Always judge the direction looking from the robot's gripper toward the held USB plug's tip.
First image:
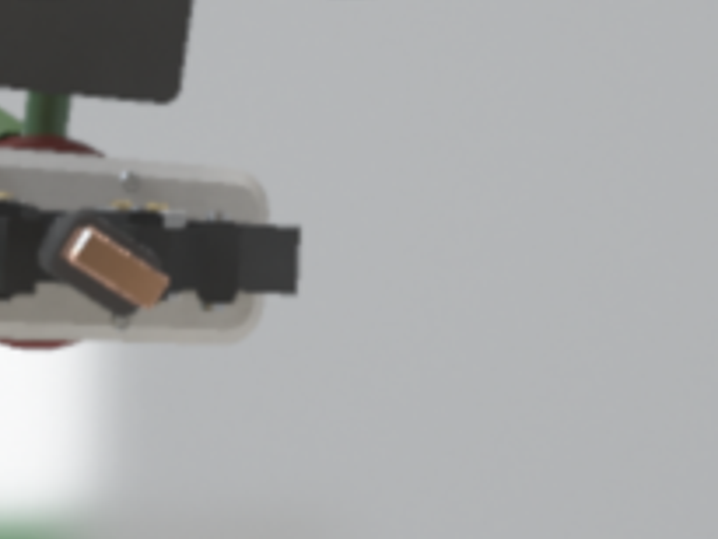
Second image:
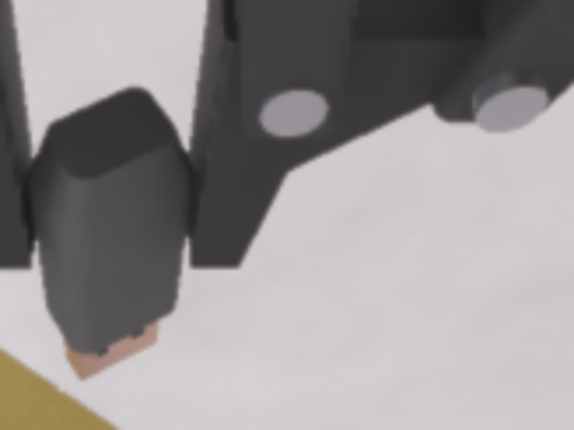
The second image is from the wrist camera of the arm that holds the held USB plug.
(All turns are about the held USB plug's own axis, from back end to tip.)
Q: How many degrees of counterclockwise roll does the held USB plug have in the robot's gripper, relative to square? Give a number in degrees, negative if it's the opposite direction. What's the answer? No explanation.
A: 29
